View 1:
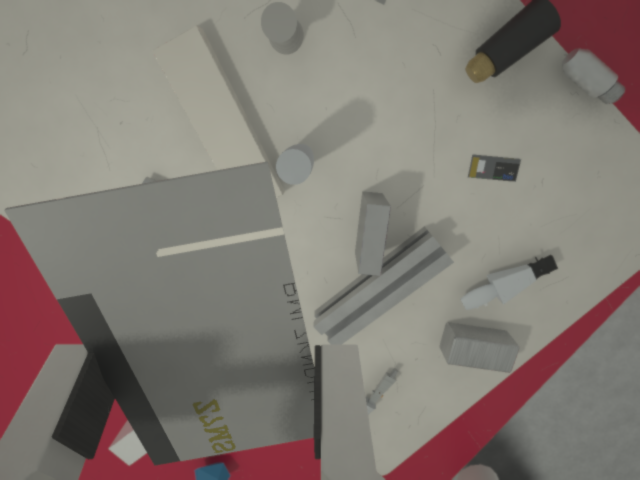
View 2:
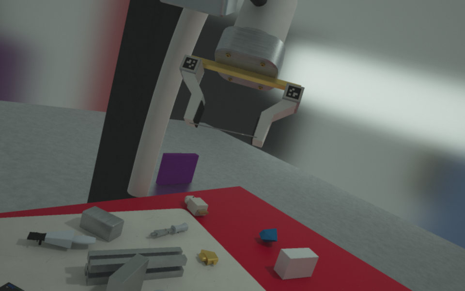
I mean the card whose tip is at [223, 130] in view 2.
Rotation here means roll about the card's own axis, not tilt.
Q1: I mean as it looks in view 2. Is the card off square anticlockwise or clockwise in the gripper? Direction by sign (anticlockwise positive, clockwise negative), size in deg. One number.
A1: 5
